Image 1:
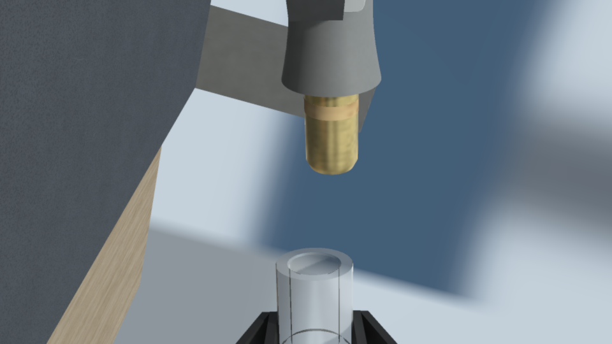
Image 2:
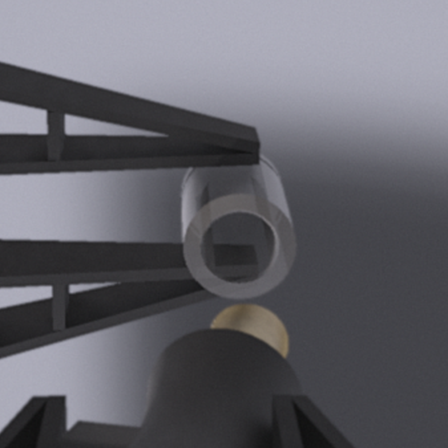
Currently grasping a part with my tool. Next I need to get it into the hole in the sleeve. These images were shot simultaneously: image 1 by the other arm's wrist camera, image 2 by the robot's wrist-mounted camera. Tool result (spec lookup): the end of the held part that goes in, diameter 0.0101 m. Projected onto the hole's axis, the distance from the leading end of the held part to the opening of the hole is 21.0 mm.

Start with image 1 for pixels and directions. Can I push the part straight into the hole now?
Not yet. Swing the part's tail end 13° farther from the camera, pivoting on its tip. Move the part 4 mm left. Then push it straight in.
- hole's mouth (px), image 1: (314, 263)
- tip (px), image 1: (331, 163)
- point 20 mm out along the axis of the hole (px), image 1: (312, 169)
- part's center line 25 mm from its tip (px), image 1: (330, 39)
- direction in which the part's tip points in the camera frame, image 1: [0.03, 0.87, 0.49]
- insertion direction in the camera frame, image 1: [0.02, 0.96, 0.29]
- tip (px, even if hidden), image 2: (250, 336)
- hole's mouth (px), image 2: (239, 246)
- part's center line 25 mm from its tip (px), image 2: (213, 431)
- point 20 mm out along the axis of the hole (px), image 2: (248, 305)
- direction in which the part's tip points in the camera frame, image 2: [0.23, -0.26, 0.94]
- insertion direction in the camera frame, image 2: [0.00, -0.28, 0.96]
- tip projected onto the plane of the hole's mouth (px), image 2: (241, 271)
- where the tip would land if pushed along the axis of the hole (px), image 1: (332, 262)
